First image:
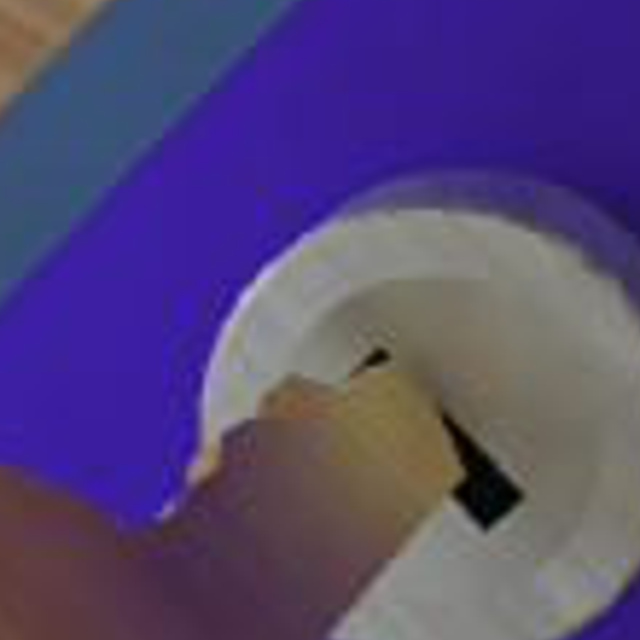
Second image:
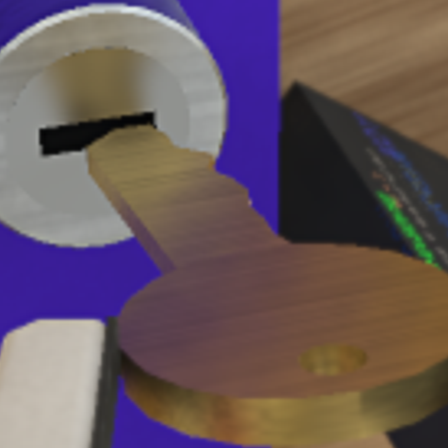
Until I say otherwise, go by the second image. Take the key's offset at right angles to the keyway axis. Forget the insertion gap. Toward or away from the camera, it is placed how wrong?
Too far away from the camera
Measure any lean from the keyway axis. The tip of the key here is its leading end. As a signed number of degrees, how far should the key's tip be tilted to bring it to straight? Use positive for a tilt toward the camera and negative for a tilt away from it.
+10°
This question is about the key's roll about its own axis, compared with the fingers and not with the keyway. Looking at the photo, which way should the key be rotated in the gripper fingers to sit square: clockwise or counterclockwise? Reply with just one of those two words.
clockwise
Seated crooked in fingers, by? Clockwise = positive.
-4°
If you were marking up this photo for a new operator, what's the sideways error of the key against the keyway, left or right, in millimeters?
Right, 2.2 mm
